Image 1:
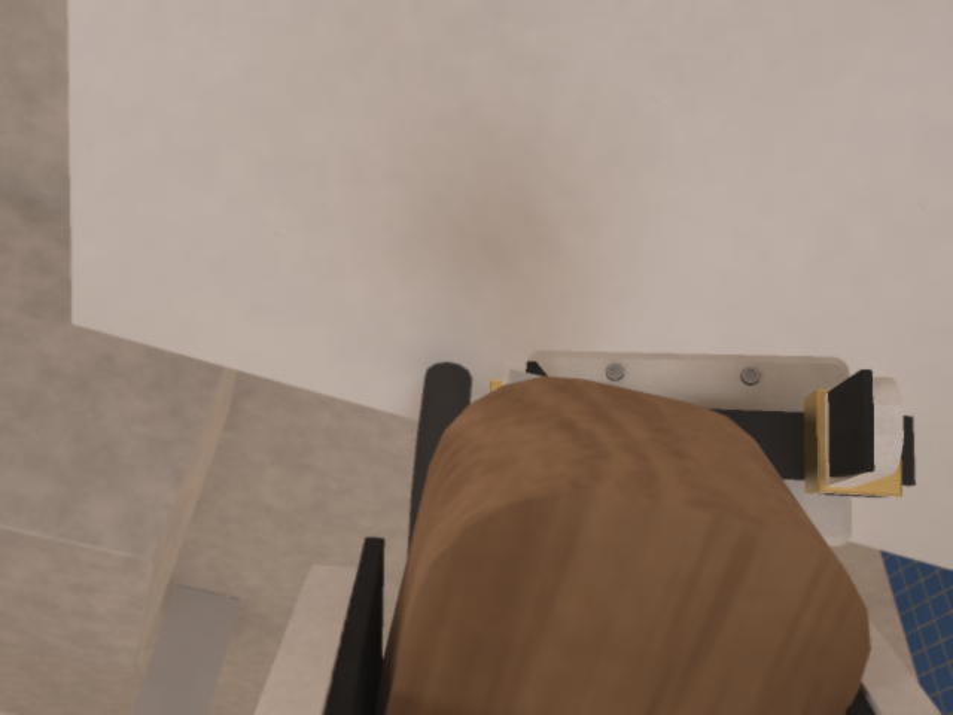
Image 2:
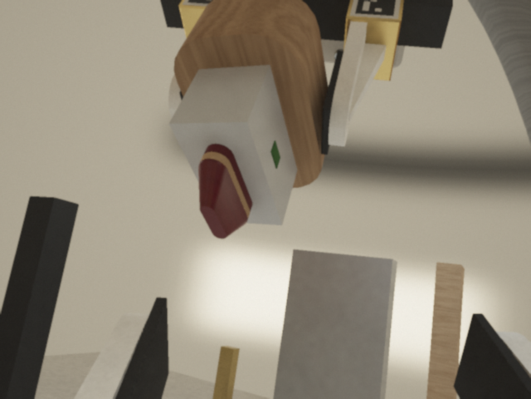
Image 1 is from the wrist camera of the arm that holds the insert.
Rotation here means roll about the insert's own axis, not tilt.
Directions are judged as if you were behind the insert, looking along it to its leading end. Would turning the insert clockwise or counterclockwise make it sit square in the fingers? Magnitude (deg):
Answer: 9.9° counterclockwise
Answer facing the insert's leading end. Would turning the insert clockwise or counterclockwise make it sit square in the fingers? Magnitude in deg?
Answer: 9.9° clockwise
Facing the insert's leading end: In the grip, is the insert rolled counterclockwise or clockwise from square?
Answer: Counterclockwise
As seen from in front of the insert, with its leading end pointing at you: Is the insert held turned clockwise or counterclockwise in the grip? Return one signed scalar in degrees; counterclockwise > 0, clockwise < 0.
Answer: 9.9
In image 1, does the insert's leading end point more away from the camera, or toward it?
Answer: Away
